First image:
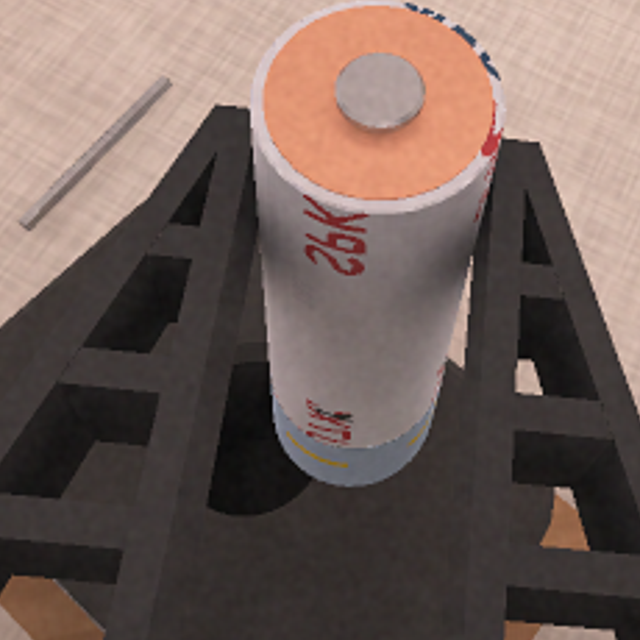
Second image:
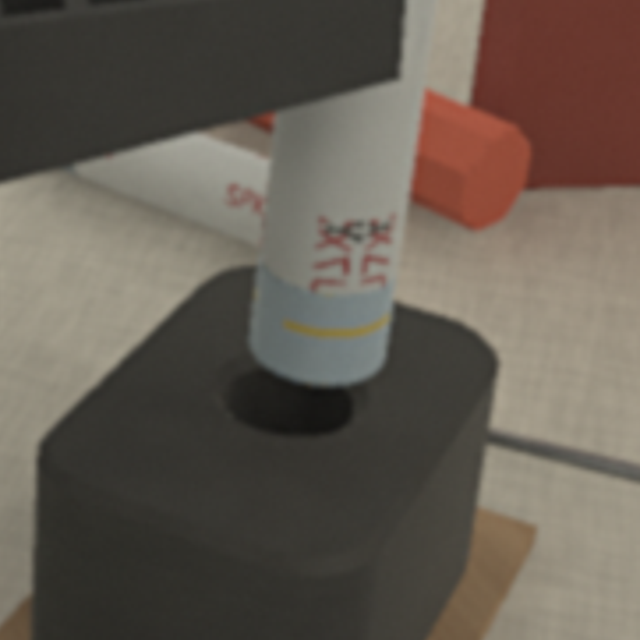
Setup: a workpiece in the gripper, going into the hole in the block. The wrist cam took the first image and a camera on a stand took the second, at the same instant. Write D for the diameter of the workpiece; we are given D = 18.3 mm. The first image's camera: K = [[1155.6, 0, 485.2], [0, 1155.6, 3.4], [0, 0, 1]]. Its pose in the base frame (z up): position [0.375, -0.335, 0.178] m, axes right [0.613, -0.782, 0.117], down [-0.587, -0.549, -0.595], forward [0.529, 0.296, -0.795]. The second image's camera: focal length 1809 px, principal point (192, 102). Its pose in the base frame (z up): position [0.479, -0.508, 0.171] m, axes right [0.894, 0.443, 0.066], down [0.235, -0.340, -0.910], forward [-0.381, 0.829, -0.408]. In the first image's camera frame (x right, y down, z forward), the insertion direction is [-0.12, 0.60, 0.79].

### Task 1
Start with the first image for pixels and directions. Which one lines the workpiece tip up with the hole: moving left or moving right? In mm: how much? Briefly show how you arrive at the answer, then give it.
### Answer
Tip at (353, 404), hole at (250, 431)
Gap along the axis ≈ 15.0 mm
Pushed straight in, it lands at (350, 442)
Its miss has a component of 100.0 px right
Scale that way ≈ 8.09 px/mm
Offset = 100.0 / 8.09 = 12.4 mm
Final answer: 12.4 mm left

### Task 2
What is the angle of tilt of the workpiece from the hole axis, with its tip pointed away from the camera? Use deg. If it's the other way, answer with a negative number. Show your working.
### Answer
If it were straight, the workpiece would be seen about 18° from end-on
It's seen about 19° from end-on
Its rear end leans 19 - 18 = 1° away from the camera, so its tip points toward the camera
Final answer: -1

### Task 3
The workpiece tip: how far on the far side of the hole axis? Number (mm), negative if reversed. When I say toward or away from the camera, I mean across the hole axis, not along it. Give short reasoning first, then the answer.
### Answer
The first image: tip at (353, 404), hole at (250, 431)
The second image: tip at (316, 349), hole at (290, 391)
Let g be the gap along the axis, d the offset away from the first image's camera, and s the offset to the right in the first image
s ≈ 12.4 mm
In the first image it looks 0.3 mm out along the axis: 0.29 g + 0.95 d - 0.13 s = 0.3
In the second image it looks 5.9 mm out along the axis: 0.84 g + 0.23 d - 0.49 s = 5.9
Solving: g = 15.0 mm, d = -2.6 mm
Final answer: -2.6
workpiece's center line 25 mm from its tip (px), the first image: (361, 318)
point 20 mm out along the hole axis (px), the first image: (242, 377)
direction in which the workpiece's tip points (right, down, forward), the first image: [-0.12, 0.61, 0.78]
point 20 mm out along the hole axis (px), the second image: (302, 270)
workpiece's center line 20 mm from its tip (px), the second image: (333, 218)
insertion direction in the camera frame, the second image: [-0.07, 0.91, 0.41]
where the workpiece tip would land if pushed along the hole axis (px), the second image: (306, 441)

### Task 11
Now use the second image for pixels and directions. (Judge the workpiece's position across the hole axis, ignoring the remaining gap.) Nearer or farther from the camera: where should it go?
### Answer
farther

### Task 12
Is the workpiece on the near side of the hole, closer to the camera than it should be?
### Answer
Yes

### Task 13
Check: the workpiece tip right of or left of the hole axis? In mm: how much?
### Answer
3.0 mm right

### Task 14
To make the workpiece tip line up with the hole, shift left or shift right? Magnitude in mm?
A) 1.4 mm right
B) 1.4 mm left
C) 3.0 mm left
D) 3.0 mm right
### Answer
C
